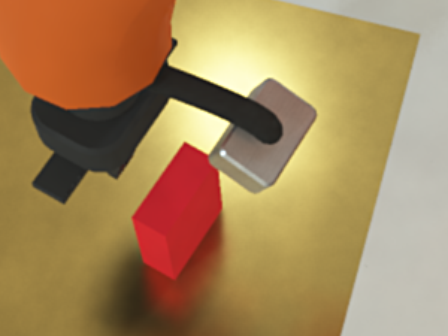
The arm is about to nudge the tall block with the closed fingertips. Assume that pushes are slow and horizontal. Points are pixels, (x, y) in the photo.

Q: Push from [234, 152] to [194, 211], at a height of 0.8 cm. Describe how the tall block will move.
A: It slides along with almost no turn.
